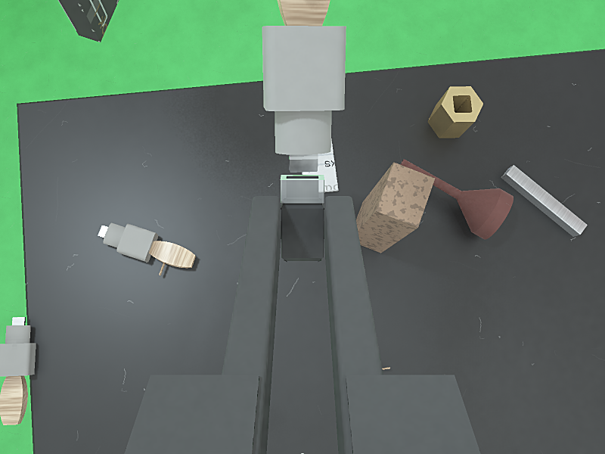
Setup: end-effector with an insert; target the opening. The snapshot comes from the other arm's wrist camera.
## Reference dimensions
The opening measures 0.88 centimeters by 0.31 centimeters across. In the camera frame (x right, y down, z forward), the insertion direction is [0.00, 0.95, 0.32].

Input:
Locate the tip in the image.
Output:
(303, 171)

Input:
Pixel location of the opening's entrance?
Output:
(302, 177)

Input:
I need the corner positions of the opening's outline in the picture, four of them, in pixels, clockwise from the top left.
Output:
(286, 176), (318, 176), (318, 178), (286, 178)

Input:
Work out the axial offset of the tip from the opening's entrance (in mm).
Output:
1 mm

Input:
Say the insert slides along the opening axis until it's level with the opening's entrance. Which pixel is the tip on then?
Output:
(303, 176)

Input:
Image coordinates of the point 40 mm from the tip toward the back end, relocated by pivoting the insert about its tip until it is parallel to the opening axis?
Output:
(303, 16)

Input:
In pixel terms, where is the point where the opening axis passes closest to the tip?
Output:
(302, 172)

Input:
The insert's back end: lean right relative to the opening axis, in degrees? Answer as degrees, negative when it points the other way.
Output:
0

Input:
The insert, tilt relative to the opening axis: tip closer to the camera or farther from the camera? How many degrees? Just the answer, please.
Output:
0°
